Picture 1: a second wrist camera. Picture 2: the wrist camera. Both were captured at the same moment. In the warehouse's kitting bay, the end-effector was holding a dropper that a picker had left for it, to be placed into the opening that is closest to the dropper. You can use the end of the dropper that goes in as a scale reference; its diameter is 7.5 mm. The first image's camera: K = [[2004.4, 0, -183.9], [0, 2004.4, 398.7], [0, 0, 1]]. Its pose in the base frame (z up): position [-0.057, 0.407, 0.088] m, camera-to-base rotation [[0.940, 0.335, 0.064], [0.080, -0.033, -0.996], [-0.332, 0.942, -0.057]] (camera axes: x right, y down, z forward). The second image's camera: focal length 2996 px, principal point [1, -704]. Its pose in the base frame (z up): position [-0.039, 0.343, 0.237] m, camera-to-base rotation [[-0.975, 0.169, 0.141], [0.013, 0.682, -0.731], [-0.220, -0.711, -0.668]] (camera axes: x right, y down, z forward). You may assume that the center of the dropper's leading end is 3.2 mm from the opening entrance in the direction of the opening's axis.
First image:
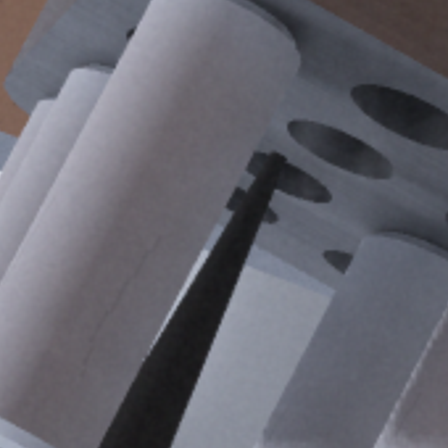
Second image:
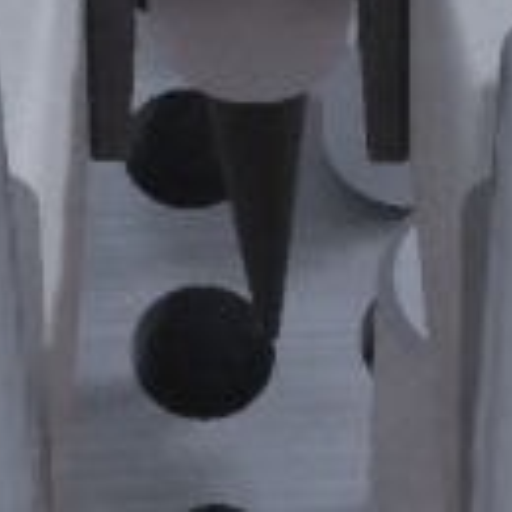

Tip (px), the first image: [278, 155]
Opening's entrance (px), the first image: [340, 149]
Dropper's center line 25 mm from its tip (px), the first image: [147, 417]
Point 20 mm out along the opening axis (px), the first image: [232, 355]
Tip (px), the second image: [269, 332]
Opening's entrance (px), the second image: [202, 351]
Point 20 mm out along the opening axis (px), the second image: [196, 200]
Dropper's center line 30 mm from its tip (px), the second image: [256, 92]
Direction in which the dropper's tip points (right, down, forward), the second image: [0.09, 0.73, 0.68]
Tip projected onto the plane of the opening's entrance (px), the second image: [269, 355]
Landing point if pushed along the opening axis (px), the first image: [296, 122]
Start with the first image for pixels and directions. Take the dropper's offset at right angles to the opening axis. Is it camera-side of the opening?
Yes.
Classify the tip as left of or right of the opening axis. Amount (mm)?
Left, 4 mm
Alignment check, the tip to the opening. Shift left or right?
Right
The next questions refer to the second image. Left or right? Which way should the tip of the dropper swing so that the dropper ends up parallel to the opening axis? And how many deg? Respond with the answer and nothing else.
Left, 1°
